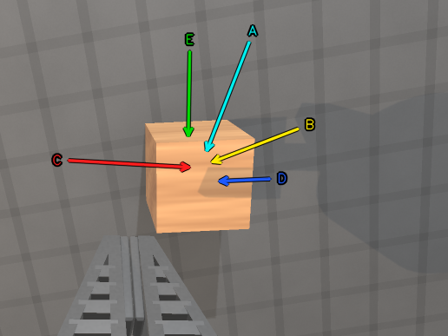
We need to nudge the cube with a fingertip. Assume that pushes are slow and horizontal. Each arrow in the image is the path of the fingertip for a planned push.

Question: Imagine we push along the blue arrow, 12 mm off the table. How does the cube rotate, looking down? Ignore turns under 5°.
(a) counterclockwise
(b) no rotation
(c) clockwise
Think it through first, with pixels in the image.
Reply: The push goes from [269, 178] to [220, 181].
In the image, it goes mostly left.
The center of mass is at [194, 172]. Projected to the push's height, it's at [189, 166].
The push's line passes below the center of mass.
Pushing left, below the center of mass, turns it clockwise.
Answer: c
